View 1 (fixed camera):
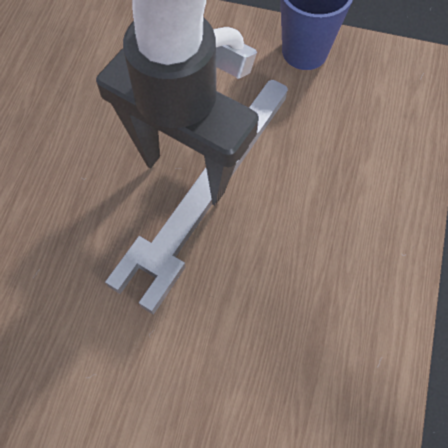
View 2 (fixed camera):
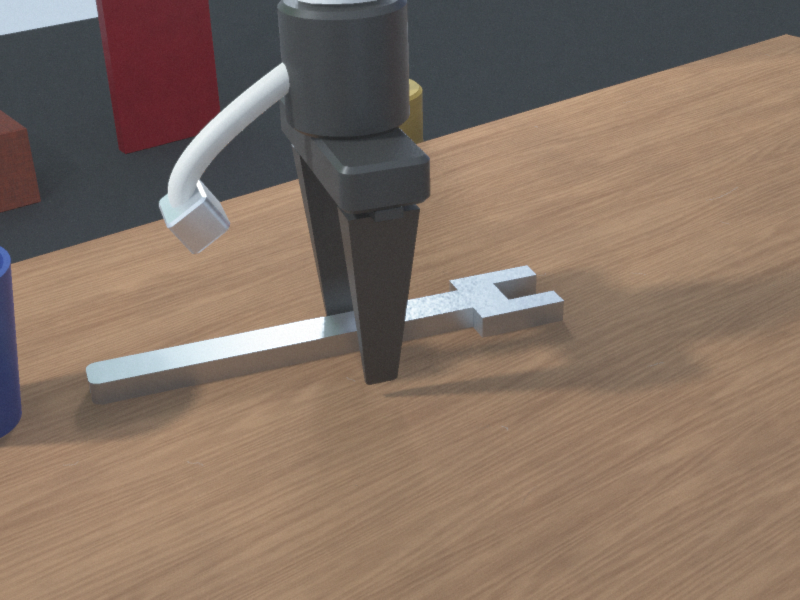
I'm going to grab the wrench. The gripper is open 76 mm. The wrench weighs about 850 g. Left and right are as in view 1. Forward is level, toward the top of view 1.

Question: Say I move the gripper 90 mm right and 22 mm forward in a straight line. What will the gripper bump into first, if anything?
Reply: The wrench
